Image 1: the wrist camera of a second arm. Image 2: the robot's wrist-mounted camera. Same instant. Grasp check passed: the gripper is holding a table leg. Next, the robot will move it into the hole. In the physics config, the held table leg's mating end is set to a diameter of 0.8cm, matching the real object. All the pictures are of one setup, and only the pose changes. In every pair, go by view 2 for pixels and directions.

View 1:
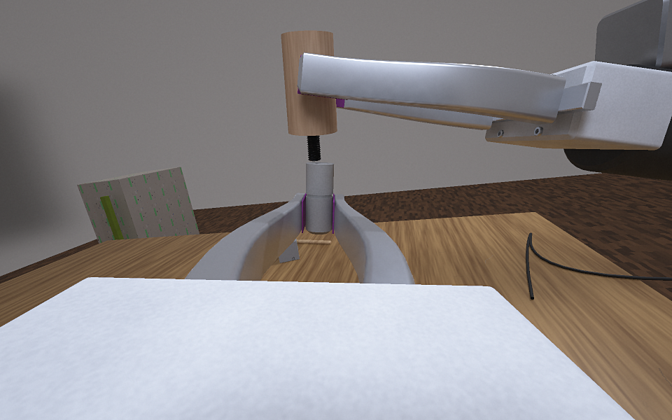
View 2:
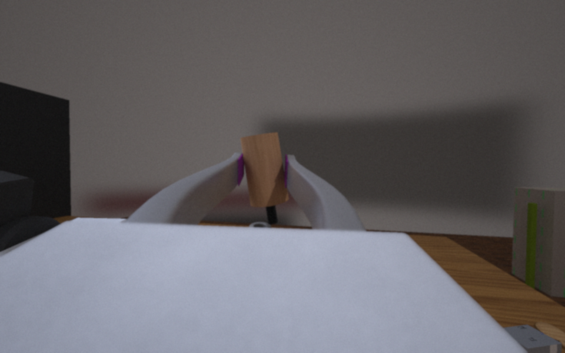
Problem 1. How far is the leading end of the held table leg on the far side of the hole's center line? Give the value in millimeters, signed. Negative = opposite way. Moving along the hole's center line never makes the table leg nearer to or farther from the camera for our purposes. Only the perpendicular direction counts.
+3.3
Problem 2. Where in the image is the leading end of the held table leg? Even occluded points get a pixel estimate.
(273, 222)

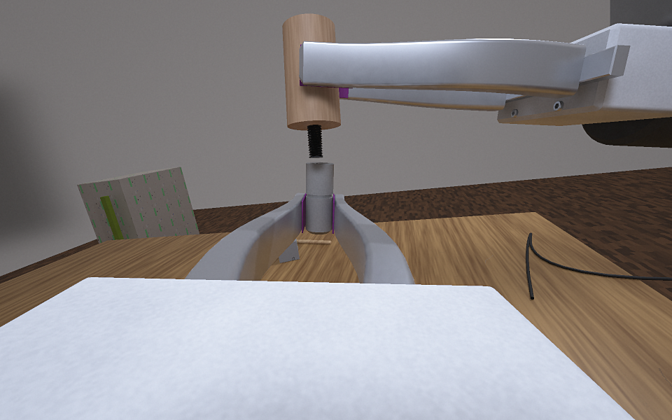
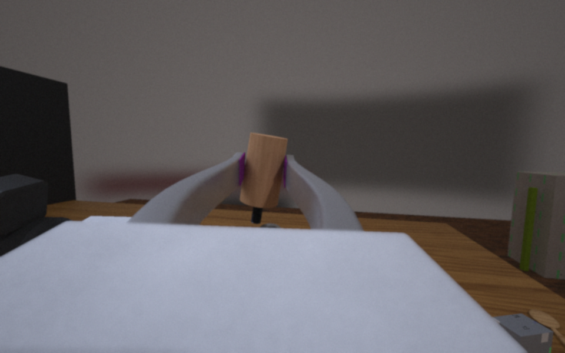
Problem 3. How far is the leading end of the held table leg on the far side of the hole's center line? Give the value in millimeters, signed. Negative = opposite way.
+2.4
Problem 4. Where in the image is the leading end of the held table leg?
(255, 222)

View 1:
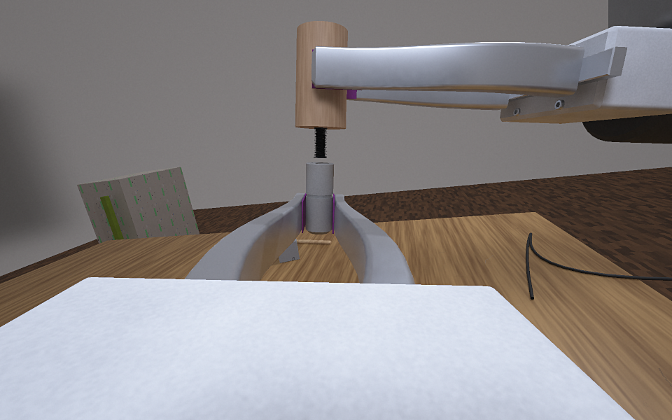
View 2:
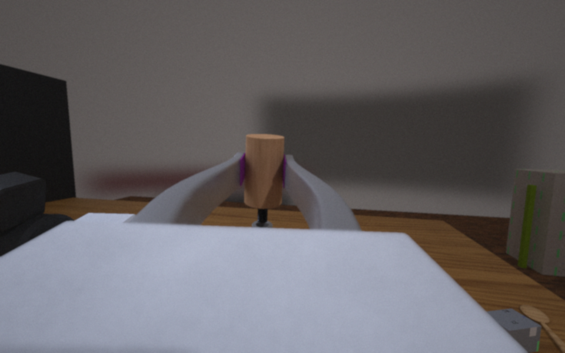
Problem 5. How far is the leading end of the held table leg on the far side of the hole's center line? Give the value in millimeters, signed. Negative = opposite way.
0.0
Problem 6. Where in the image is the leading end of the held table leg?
(262, 221)

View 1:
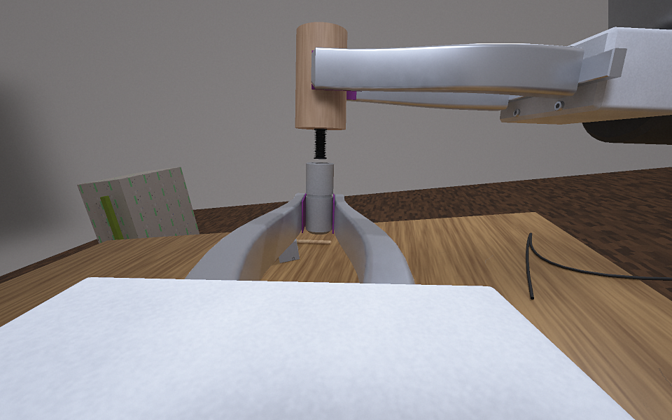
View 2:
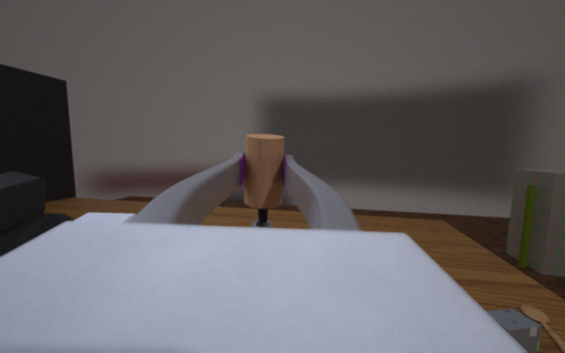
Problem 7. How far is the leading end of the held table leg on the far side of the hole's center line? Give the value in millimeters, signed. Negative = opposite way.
0.0
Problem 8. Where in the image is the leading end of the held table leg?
(262, 221)
